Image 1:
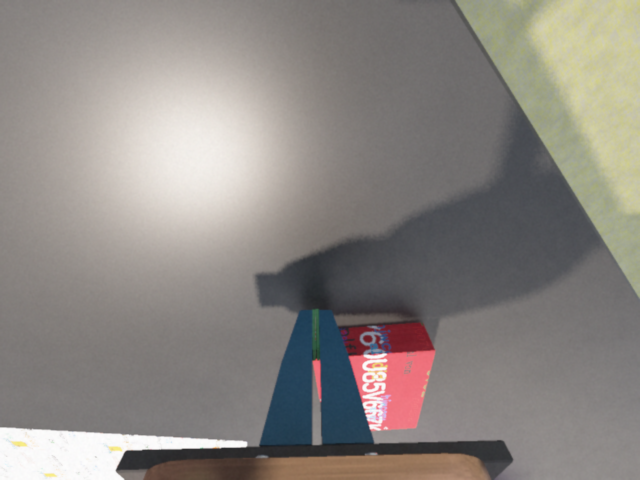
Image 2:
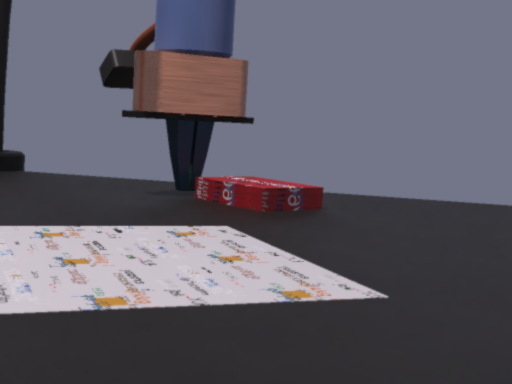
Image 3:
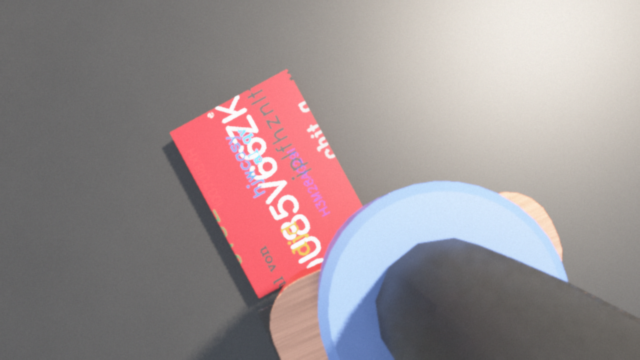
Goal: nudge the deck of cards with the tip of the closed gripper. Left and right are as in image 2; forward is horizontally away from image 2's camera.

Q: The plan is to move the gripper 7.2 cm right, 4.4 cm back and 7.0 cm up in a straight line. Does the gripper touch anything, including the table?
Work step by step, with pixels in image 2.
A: Path of the gripper's tip: (186, 190) to (267, 120)
Height above the table: 0.4 cm to 7.4 cm
After 1.9 cm, a finger hits the deck of cards at (211, 176).
Answer: Yes
